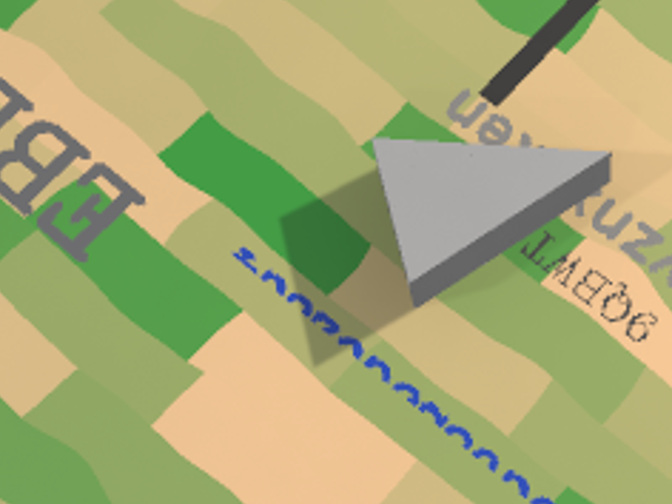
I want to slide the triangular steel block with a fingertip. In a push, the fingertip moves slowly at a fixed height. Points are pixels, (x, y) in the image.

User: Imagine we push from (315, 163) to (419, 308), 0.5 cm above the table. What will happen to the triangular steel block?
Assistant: It slides, and turns counterclockwise by about 15° (seen from above).

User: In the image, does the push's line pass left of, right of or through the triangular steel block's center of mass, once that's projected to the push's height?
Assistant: Left of it

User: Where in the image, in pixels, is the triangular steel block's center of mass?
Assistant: (466, 204)

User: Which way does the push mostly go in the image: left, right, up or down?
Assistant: down
